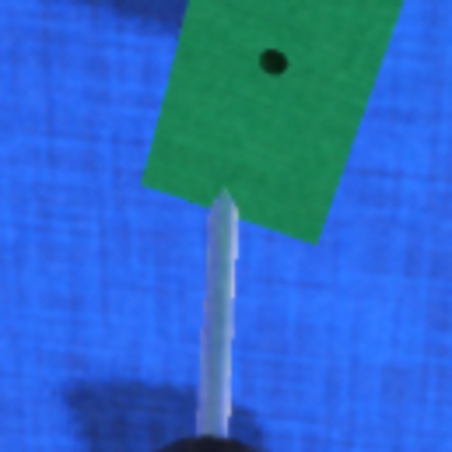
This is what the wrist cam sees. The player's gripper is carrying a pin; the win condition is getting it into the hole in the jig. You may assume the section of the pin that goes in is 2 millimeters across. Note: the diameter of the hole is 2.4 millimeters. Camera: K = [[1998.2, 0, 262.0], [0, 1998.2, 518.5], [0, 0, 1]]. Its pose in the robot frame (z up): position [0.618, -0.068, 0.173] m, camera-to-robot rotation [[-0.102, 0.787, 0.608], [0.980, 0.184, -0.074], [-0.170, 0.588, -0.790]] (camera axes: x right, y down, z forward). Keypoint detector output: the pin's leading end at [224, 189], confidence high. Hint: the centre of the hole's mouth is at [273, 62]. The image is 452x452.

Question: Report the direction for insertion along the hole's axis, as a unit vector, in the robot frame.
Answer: [-0.15, 0.03, -0.99]

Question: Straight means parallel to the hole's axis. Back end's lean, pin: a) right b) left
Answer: a

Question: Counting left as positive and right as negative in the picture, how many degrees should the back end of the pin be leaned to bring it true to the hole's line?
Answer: 10°

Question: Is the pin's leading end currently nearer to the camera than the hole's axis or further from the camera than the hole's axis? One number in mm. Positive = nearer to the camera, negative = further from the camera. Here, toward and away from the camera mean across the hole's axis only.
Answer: 0.0

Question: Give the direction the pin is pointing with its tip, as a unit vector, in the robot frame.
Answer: [-0.11, -0.16, -0.98]

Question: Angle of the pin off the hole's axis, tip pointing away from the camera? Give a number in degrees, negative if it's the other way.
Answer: 5
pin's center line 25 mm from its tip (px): [212, 414]
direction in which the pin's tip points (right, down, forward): [0.02, -0.69, 0.72]
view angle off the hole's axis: 34°
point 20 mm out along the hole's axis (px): [216, 211]
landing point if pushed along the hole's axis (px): [273, 62]
